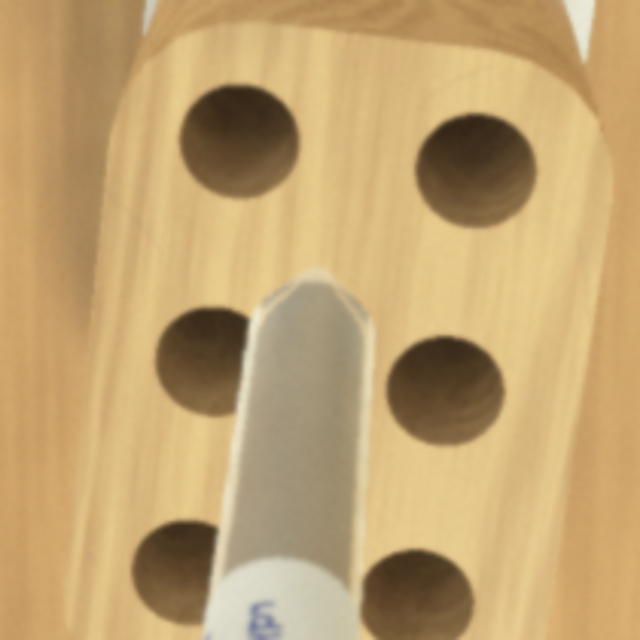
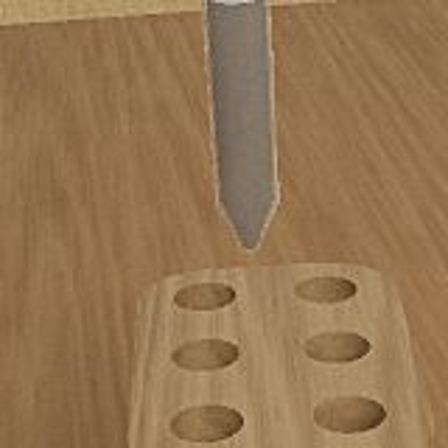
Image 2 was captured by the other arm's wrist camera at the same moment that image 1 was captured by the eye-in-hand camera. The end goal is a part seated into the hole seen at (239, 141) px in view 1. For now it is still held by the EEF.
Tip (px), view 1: [317, 280]
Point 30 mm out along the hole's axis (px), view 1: [211, 287]
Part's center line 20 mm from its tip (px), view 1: [302, 431]
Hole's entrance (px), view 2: [204, 296]
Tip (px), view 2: [250, 250]
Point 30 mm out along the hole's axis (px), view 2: [191, 108]
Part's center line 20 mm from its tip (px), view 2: [243, 126]
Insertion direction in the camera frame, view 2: [0.02, 0.89, 0.46]
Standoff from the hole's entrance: 10.3 mm
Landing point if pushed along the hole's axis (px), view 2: [253, 313]
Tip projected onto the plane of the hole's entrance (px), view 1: [321, 230]
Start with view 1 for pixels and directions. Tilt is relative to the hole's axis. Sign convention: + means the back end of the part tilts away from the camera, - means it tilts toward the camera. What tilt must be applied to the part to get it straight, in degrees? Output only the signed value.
-8.0
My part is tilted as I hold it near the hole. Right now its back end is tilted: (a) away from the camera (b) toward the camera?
a
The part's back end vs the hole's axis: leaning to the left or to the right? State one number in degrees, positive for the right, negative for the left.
-0.2
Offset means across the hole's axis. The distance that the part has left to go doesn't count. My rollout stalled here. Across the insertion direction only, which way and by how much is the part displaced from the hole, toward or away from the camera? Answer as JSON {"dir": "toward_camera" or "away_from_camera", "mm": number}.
{"dir": "away_from_camera", "mm": 6.4}
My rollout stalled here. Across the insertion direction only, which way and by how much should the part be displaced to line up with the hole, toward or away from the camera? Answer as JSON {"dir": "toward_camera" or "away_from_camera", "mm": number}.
{"dir": "toward_camera", "mm": 6.4}
